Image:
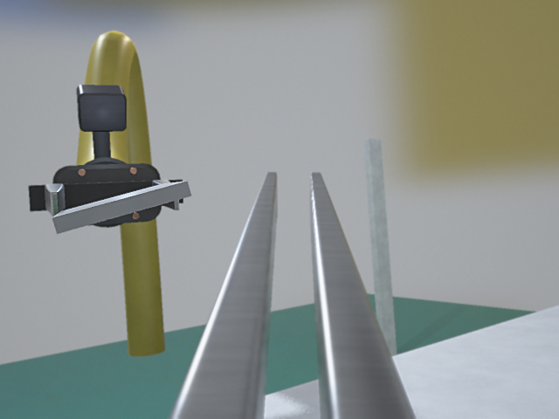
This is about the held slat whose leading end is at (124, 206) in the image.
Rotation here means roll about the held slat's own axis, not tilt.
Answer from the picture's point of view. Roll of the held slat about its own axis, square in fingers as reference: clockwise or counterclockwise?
counterclockwise

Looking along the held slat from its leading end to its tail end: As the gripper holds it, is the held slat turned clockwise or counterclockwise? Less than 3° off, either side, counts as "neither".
counterclockwise

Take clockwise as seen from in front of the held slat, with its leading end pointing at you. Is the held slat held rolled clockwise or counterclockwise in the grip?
counterclockwise
